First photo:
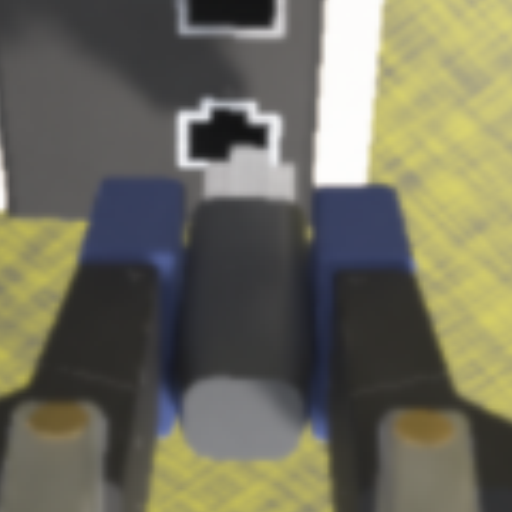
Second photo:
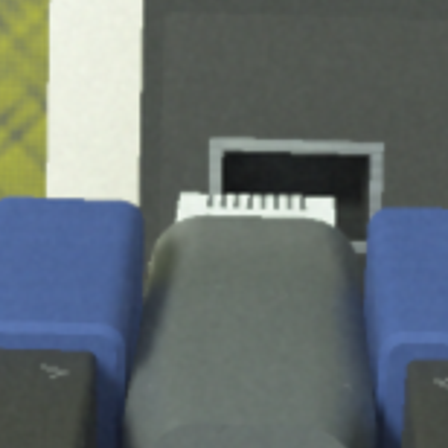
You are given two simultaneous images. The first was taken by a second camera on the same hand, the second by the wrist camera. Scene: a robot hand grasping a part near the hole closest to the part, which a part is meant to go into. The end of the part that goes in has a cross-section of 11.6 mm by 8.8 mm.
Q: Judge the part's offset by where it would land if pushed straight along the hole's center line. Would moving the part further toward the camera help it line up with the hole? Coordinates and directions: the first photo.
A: No

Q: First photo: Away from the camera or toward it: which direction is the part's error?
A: Toward the camera.

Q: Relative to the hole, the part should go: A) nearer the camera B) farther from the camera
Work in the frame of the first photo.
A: B

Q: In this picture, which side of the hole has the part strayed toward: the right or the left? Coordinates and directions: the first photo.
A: It has strayed toward the right.

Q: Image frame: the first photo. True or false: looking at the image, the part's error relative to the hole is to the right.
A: True

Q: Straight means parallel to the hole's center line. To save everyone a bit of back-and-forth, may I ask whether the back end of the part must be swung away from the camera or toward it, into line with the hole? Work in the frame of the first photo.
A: Away

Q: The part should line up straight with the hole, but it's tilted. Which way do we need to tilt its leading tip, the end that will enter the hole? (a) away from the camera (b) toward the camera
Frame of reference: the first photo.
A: b
